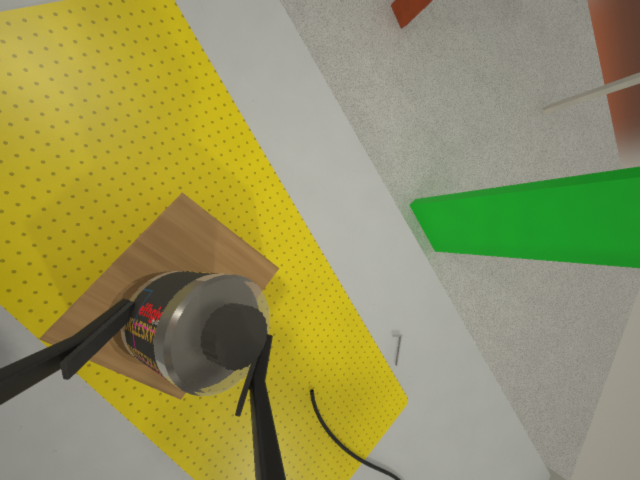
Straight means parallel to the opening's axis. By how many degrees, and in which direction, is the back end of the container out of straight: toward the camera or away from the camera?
10°, toward the camera

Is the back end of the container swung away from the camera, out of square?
No

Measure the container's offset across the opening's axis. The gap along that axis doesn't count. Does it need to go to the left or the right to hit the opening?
left

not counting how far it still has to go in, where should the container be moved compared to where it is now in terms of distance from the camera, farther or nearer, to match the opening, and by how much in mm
farther, 7.7 mm

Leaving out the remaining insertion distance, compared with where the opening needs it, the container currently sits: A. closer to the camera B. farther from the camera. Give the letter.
A

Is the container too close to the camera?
Yes.

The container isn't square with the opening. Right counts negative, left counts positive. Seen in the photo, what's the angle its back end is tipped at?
-24°
